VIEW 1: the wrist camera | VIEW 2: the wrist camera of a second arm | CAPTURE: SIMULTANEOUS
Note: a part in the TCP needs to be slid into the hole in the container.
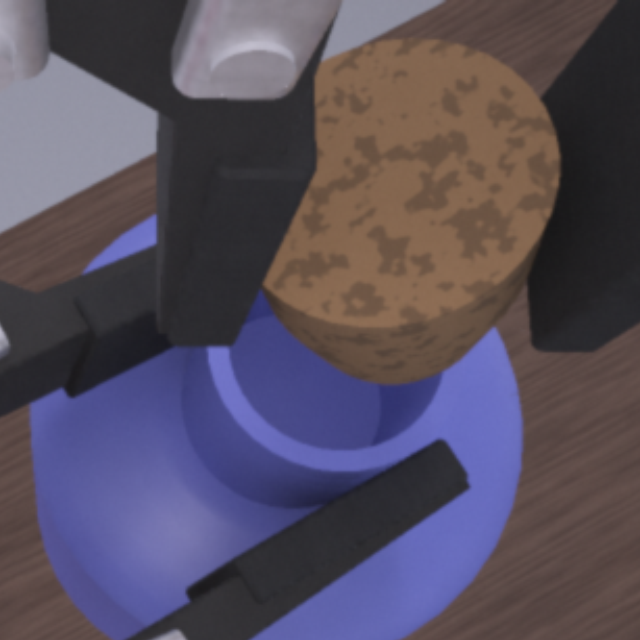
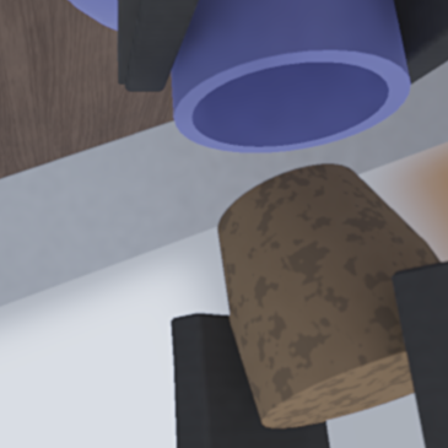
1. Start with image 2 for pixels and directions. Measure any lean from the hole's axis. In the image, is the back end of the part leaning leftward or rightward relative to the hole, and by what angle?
Rightward, 17°

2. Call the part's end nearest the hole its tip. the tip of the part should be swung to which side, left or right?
right

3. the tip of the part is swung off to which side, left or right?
left

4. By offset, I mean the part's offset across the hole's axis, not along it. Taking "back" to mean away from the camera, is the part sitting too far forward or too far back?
too far back

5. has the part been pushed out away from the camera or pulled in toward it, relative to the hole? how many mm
pushed out away from the camera, 2.5 mm

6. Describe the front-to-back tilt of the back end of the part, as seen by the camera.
Leaning toward the camera

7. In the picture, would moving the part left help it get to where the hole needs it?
No
